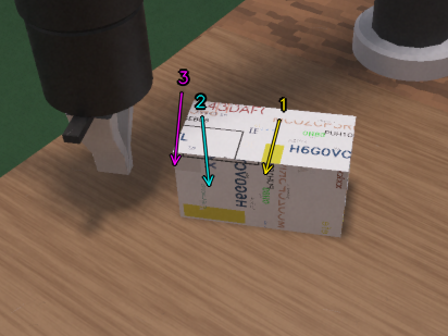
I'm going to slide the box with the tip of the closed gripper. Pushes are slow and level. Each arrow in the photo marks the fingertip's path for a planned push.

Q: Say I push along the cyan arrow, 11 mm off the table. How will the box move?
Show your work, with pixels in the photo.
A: The push goes from (202, 116) to (209, 185).
In the photo, it goes mostly down.
The center of mass is at (266, 167). Projected to the push's height, it's at (266, 186).
The push's line passes left of the center of mass.
Pushing down, left of the center of mass, turns it counterclockwise.
Answer: It slides, and turns counterclockwise by about 40° (seen from above).
